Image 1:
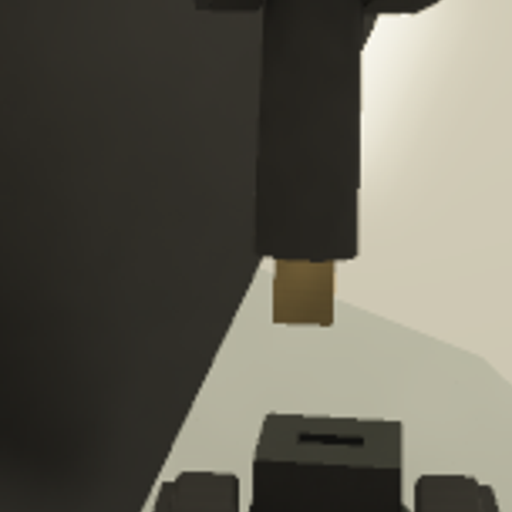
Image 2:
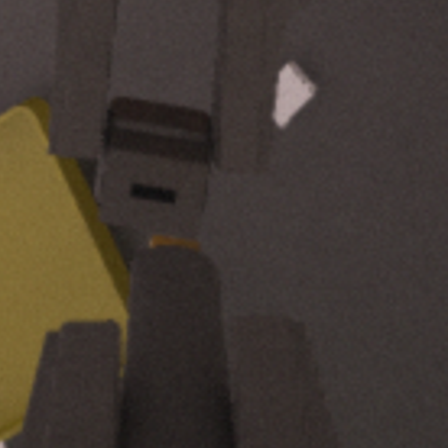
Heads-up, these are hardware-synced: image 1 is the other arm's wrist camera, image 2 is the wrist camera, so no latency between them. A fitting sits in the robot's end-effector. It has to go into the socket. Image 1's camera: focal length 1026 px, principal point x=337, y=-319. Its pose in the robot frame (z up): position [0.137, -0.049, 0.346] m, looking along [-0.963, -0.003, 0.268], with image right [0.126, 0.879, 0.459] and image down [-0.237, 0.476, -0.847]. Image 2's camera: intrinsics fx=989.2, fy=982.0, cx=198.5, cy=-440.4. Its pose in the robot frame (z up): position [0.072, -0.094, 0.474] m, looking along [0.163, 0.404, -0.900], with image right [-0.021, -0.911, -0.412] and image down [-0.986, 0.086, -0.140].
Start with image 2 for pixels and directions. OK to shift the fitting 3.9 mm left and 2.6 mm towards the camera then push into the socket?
Yes. It's already straight, so go ahead.
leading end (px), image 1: x=302, y=322
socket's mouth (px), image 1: x=330, y=439
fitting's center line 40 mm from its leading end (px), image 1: x=313, y=8
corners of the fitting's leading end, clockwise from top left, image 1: x=274, y=318, x=332, y=320, x=331, y=326, x=273, y=323
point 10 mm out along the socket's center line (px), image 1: x=333, y=352
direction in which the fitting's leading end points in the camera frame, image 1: [-0.03, 0.97, -0.23]
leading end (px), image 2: x=175, y=244
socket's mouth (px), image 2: x=153, y=193
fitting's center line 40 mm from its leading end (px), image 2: x=176, y=400
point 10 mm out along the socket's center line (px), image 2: x=152, y=220
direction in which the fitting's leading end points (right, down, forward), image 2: [-0.03, 0.18, 0.98]
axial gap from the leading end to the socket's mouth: 12.6 mm
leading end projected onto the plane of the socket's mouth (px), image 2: x=174, y=209
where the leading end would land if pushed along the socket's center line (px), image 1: x=299, y=430
